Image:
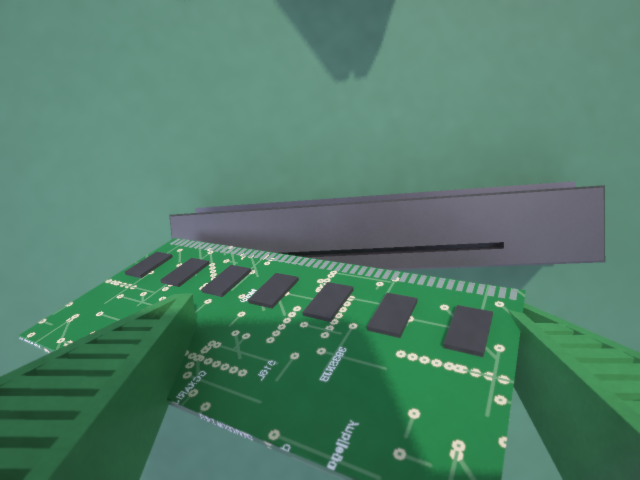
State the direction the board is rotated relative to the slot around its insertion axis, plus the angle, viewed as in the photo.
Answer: clockwise, 4°

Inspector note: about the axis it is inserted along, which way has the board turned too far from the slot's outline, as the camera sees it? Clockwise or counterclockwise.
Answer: clockwise

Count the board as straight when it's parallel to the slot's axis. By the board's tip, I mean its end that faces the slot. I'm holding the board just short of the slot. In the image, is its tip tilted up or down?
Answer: Up

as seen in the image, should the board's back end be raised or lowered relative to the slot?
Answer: it should be raised.

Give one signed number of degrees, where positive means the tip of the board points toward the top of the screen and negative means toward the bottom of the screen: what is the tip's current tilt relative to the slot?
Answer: 23

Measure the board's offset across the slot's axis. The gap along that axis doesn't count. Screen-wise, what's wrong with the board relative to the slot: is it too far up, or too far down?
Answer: It's too far up on the screen.

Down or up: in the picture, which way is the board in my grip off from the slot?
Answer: up

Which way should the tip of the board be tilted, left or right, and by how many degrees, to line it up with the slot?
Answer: Left, 19 degrees

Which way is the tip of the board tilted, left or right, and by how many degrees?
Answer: Right, 19 degrees

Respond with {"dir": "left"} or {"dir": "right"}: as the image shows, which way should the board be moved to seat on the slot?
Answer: {"dir": "right"}
